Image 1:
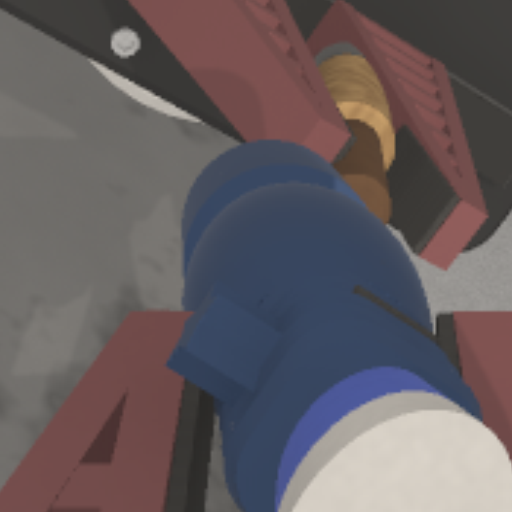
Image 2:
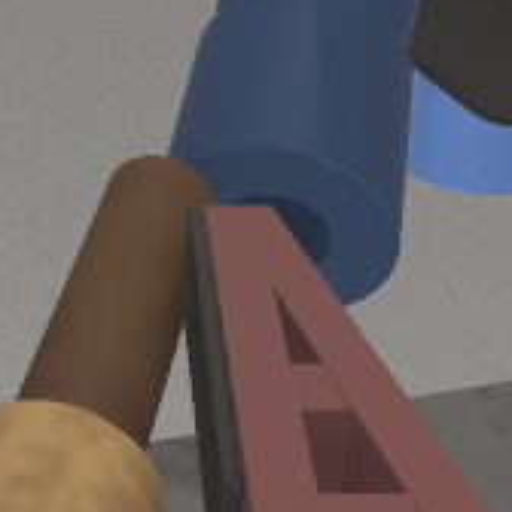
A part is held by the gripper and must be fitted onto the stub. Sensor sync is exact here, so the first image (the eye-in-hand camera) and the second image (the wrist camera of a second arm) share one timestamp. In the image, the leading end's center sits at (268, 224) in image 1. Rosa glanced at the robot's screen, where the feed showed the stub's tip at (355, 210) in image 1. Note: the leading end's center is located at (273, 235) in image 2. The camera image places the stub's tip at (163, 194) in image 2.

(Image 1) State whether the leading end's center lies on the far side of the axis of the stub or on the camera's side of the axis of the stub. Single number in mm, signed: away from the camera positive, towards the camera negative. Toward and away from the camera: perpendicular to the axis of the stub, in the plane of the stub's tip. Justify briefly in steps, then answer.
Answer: Image 1: leading end at (268, 224), stub at (355, 210)
Image 2: leading end at (273, 235), stub at (163, 194)
Let g be the gap along the axis, d the offset away from image 1's camera, and s the offset to the right in image 1
s ≈ -9.5 mm
In image 1 it looks 0.8 mm out along the axis: 0.32 g + 0.94 d + 0.1 s = 0.8
In image 2 it looks 0.1 mm out along the axis: 0.61 g - 0.75 d + 0.26 s = 0.1
Solving: g = 4.6 mm, d = 0.3 mm
Answer: 0.3
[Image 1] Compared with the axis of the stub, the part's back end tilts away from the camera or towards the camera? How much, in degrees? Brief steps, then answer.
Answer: Leading end at (268, 224)
50 mm back along its center line: (320, 359)
If it were straight, that would be at (238, 459)
The difference has a component of 96.3 px towards the camera
At about 13.04 px/mm, that's 96.3 / 13.04 = 7.4 mm
Its back end leans asin(7.4 / 50) = 9° that way, so its leading end points away from the camera
Answer: Towards, 9 degrees
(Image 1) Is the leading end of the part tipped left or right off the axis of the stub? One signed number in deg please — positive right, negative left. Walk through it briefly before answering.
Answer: Leading end at (268, 224)
50 mm back along its center line: (320, 359)
If it were straight, that would be at (238, 459)
The difference has a component of 80.1 px right
At about 14.26 px/mm, that's 80.1 / 14.26 = 5.6 mm
Its back end leans asin(5.6 / 50) = 6° that way, so its leading end points left
Answer: -6
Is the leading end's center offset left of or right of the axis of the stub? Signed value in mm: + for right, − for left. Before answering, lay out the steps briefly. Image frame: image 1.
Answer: Leading end at (268, 224), stub at (355, 210)
Gap along the axis ≈ 4.5 mm
Pushed straight on, it lands at (270, 211)
Its miss has a component of 84.9 px left
Scale that way ≈ 8.89 px/mm
Offset = 84.9 / 8.89 = 9.6 mm
Answer: -9.6
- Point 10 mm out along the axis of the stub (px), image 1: (357, 241)
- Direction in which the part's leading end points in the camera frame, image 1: [-0.12, -0.07, 0.99]
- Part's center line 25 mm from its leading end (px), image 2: (310, 30)
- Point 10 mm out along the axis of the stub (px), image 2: (189, 121)
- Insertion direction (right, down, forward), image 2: [-0.27, 0.44, -0.86]
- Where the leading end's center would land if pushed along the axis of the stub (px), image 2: (264, 272)
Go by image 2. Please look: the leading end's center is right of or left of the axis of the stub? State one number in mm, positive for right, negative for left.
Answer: 8.6
